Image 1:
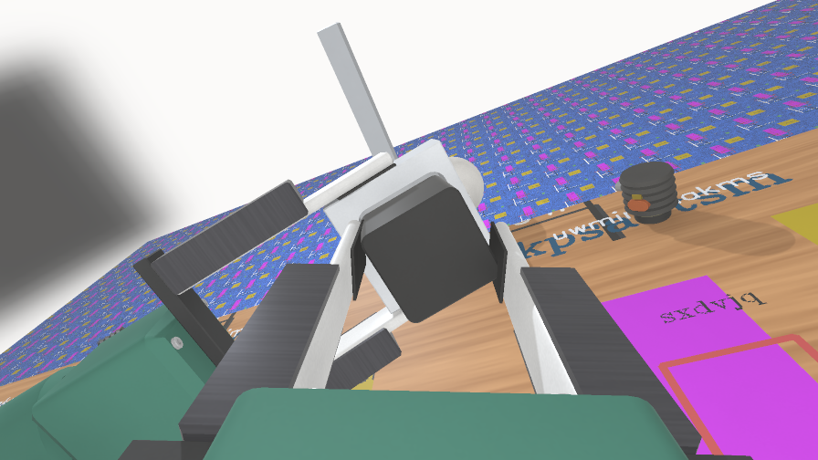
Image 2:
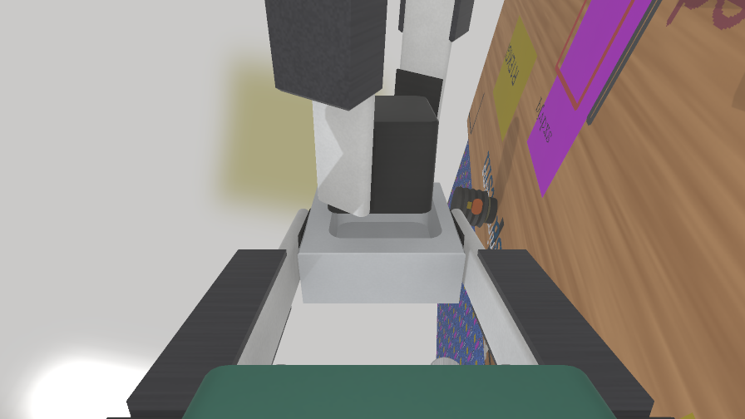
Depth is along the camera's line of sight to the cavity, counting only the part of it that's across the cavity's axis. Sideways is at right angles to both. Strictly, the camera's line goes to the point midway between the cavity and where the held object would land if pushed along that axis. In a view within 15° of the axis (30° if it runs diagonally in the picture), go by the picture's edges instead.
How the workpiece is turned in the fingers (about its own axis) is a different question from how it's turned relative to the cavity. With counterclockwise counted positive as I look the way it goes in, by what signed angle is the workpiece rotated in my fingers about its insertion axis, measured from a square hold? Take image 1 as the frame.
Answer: 30°
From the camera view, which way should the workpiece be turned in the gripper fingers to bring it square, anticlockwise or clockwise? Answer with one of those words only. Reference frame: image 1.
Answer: clockwise
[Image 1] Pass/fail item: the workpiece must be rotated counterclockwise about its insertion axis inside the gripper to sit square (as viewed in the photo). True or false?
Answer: False
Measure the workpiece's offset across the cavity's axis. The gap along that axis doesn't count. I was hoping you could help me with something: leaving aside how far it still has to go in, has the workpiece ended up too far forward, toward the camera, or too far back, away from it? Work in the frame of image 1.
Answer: forward
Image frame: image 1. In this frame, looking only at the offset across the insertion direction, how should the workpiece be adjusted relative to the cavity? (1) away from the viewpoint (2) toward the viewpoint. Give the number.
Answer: 1
